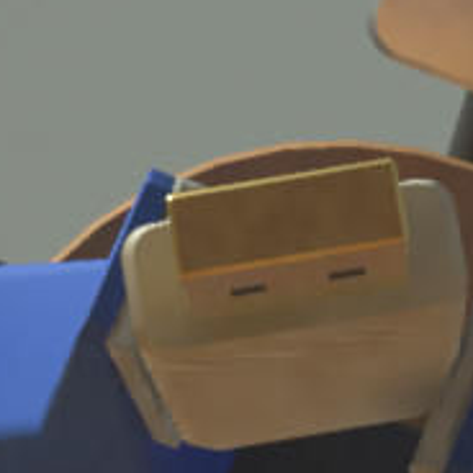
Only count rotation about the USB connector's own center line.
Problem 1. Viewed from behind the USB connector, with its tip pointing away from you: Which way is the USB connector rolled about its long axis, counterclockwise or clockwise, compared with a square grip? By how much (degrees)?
clockwise, 32 degrees
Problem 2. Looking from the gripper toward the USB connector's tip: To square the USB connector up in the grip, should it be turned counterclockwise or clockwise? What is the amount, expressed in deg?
counterclockwise, 32 degrees
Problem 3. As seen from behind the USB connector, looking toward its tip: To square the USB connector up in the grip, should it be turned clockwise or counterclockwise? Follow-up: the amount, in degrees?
counterclockwise, 32 degrees
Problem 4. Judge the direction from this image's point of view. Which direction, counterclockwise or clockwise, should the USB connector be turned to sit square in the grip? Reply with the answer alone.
clockwise
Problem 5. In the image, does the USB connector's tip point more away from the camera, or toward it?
toward
